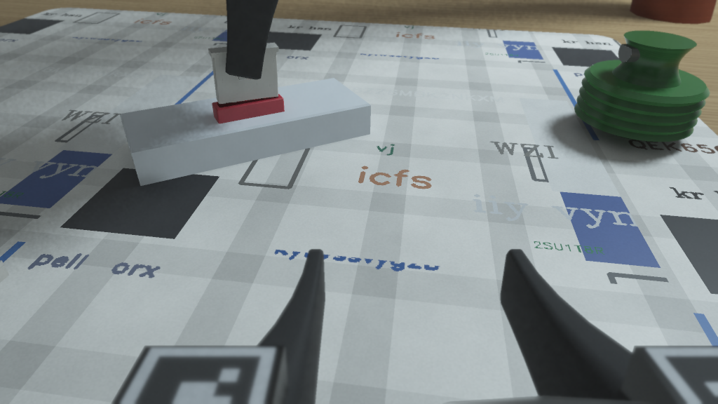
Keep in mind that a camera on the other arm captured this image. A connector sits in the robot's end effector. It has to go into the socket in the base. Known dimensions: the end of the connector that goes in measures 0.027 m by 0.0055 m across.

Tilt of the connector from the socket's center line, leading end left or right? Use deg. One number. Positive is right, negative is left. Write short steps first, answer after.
Leading end at [248, 97]
10 mm back along its center line: [246, 76]
If it were straight, that would be at [245, 76]
The difference has a component of 0.8 px right
At about 2.33 px/mm, that's 0.8 / 2.33 = 0.3 mm
Its back end leans asin(0.3 / 10) = 2° that way, so its leading end points left
Answer: -2

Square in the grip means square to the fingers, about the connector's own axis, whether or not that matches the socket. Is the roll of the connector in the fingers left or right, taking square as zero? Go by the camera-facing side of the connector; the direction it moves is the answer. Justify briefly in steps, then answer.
Across its leading end, its midline runs from [217, 101] to [277, 94]
Square in the fingers, that would run from [217, 98] to [278, 97]
So it's rolled about 17° right
Answer: Right

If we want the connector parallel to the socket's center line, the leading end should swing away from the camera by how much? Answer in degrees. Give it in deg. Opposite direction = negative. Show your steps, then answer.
If it were straight, the connector would be seen about 68° from end-on
It's seen about 66° from end-on
Its back end leans 68 - 66 = 2° closer to the camera, so its leading end points farther from the camera
Answer: -2

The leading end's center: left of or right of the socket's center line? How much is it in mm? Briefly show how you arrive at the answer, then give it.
Leading end at [248, 97], socket at [248, 100]
Gap along the axis ≈ 1.1 mm
Pushed straight in, it lands at [248, 100]
Its miss has a component of 0.2 px right
Scale that way ≈ 2.26 px/mm
Offset = 0.2 / 2.26 = 0.1 mm
Answer: Right, 0.1 mm

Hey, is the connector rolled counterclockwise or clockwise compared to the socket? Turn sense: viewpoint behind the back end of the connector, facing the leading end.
Clockwise

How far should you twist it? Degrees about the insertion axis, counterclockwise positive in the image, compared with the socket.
+3
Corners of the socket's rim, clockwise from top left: [216, 103], [274, 93], [279, 97], [219, 107]
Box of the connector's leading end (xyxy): [216, 91, 278, 104]
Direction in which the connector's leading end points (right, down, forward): [-0.06, 0.80, 0.59]
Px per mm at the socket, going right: 2.3
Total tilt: 3 deg
